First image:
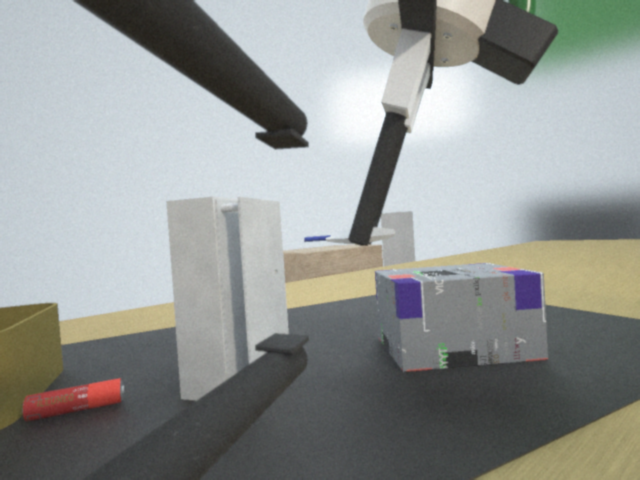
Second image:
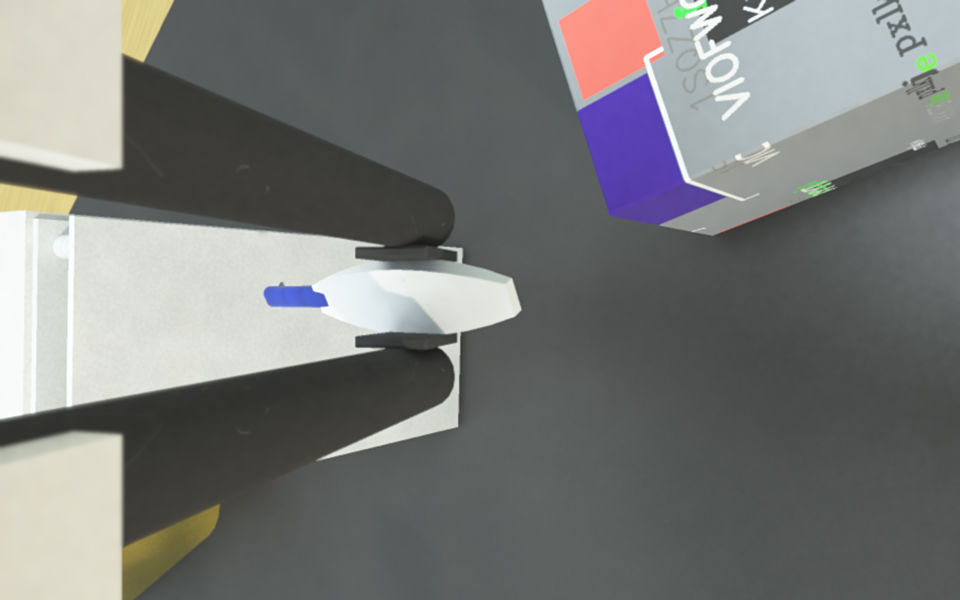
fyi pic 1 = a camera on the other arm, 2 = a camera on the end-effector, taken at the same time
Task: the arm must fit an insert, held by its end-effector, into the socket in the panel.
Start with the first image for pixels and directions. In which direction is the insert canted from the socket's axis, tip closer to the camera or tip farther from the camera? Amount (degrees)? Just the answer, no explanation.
Closer, 2 deg

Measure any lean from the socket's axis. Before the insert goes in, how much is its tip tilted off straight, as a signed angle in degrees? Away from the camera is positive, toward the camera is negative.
-2°

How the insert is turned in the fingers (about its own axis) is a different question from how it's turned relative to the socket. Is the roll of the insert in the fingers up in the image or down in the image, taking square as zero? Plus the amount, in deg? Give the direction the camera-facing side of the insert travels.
Down, 28 deg

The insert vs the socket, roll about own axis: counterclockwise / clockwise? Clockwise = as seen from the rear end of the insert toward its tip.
Counterclockwise

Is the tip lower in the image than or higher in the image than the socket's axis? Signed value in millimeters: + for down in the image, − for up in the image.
-21.4

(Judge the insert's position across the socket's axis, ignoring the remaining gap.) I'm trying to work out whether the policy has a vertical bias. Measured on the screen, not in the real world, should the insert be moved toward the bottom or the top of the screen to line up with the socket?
Bottom

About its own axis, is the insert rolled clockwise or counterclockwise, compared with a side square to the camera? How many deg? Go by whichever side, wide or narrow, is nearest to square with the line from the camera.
Unclear from this view: somewhere between 19 deg clockwise and 52 deg counterclockwise. A closer look or another angle would help.

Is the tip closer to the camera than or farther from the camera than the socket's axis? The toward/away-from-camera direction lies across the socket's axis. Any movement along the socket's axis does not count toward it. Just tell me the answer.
Closer

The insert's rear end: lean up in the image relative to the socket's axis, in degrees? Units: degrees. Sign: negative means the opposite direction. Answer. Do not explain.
1

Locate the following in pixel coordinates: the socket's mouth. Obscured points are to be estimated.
(276, 271)

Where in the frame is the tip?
(304, 239)

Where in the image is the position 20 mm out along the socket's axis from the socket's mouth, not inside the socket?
(303, 271)

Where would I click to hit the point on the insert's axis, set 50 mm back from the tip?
(378, 234)

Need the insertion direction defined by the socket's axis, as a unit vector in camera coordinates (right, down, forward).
[-0.95, 0.05, 0.30]

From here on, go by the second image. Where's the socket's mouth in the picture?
(283, 291)

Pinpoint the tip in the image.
(270, 296)

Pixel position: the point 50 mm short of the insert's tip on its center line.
(462, 297)

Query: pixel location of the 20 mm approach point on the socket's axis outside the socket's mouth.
(340, 294)

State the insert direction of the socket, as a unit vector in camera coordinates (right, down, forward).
[-0.81, -0.03, 0.59]

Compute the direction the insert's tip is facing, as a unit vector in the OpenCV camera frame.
[-0.80, 0.00, 0.60]

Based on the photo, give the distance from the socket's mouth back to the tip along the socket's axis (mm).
22.6 mm

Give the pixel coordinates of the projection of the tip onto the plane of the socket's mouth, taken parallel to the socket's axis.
(205, 293)

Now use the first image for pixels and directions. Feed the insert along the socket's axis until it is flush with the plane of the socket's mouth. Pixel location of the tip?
(274, 241)
